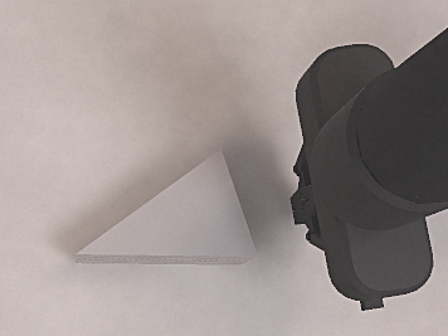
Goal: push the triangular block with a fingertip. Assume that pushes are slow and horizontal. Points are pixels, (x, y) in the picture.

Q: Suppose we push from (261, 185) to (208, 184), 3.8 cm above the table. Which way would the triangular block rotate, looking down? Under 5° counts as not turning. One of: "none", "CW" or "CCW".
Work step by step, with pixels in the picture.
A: In the picture, it goes mostly left.
The center of mass is at (179, 225). Projected to the push's height, it's at (183, 220).
The push's line passes above the center of mass.
Pushing left, above the center of mass, turns it counterclockwise.
Answer: CCW
